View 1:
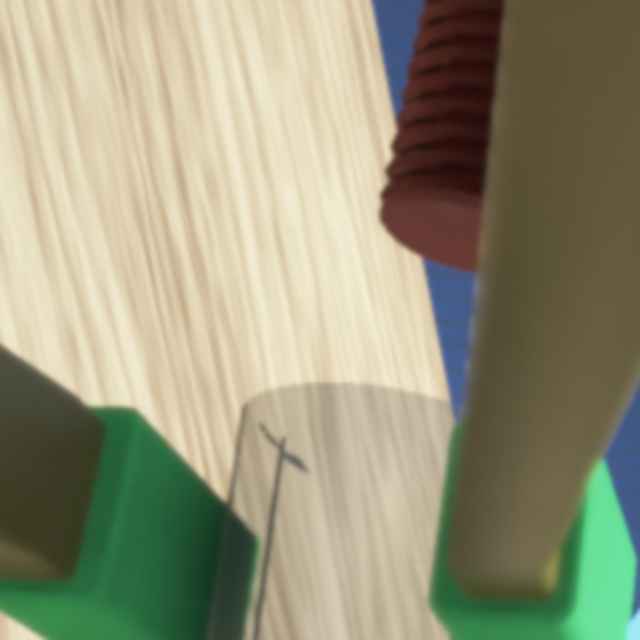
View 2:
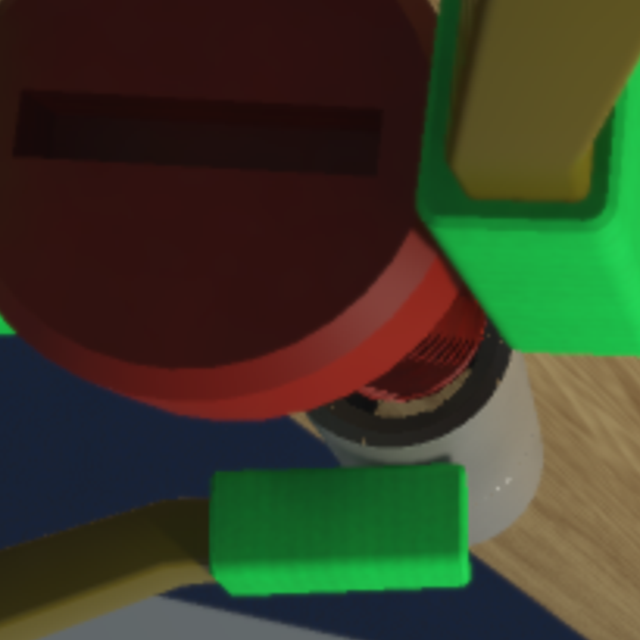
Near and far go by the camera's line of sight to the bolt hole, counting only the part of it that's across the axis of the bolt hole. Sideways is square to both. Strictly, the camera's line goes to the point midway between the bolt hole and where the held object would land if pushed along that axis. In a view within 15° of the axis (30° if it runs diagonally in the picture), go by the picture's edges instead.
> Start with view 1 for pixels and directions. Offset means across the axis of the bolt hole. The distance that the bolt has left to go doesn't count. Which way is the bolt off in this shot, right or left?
It's off to the right.

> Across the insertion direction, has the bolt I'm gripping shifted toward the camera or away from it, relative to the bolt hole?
It has shifted away from the camera.

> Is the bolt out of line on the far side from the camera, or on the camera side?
On the far side from the camera, 1.4 mm.

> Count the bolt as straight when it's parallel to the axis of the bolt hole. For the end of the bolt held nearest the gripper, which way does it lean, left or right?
right

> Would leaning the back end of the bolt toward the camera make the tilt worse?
Yes
